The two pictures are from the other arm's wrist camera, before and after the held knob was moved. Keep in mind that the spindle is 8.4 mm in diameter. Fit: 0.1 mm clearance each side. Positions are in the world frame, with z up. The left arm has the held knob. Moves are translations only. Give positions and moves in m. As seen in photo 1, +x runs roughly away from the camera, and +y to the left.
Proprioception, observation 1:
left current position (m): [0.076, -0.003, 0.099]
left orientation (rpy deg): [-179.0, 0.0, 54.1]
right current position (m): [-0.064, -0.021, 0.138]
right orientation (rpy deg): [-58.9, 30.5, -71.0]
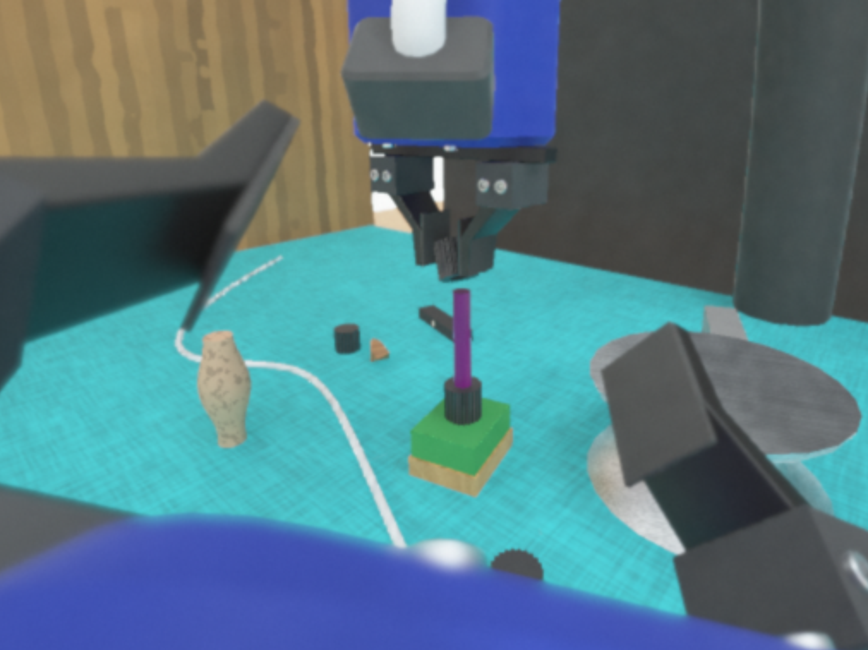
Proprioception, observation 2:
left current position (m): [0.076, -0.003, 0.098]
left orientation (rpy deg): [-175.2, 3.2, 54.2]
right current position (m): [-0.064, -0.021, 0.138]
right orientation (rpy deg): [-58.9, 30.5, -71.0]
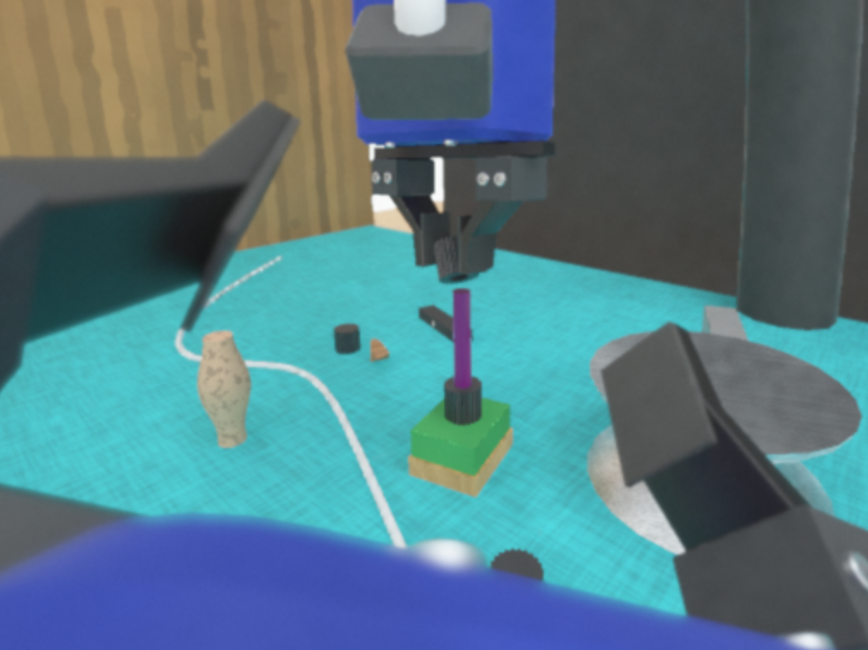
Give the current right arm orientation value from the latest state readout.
[-58.9, 30.5, -71.0]
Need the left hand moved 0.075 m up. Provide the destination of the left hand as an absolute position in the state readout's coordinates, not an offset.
[0.076, -0.003, 0.173]
